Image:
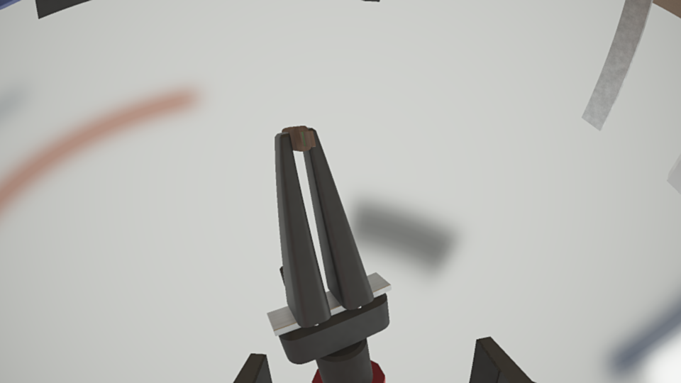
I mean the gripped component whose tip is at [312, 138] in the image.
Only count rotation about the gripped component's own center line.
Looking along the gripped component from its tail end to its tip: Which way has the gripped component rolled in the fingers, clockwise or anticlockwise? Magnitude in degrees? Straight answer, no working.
clockwise, 1°
